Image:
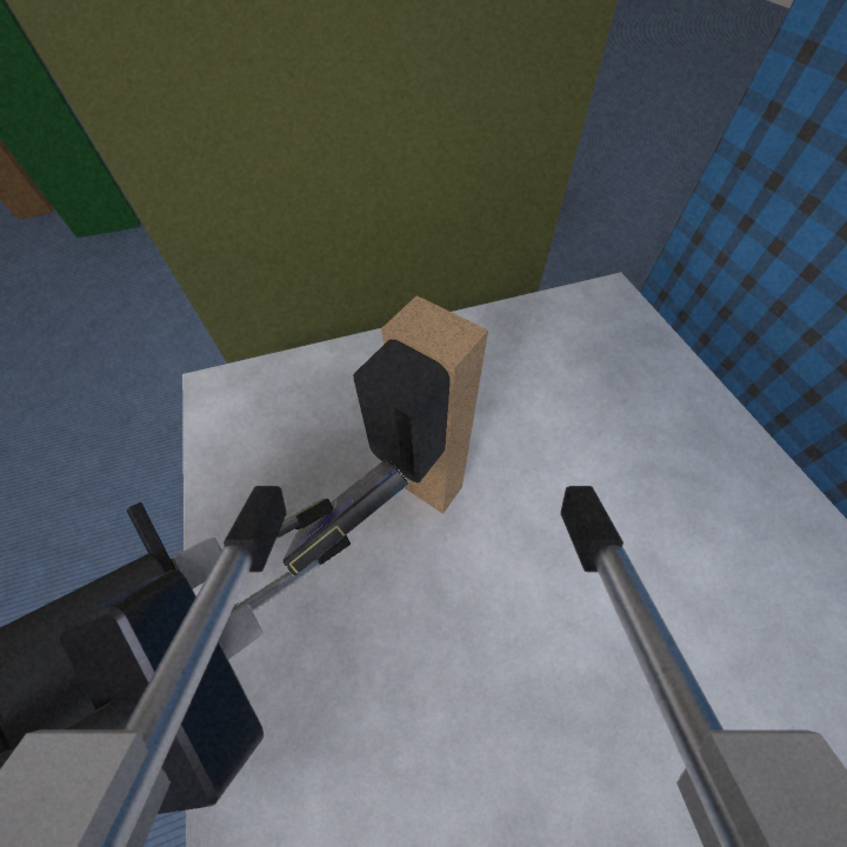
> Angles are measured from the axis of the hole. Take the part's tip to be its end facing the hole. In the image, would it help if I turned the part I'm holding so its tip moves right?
No
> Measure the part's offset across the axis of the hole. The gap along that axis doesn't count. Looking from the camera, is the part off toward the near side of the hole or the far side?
Far side
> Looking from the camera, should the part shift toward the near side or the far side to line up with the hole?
Near side
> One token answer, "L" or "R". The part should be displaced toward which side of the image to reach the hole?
L
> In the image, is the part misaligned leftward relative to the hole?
No
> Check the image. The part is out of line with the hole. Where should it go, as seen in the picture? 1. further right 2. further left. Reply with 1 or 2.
2
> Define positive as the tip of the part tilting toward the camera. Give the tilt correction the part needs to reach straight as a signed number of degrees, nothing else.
-18
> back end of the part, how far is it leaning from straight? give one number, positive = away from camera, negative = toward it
+18°
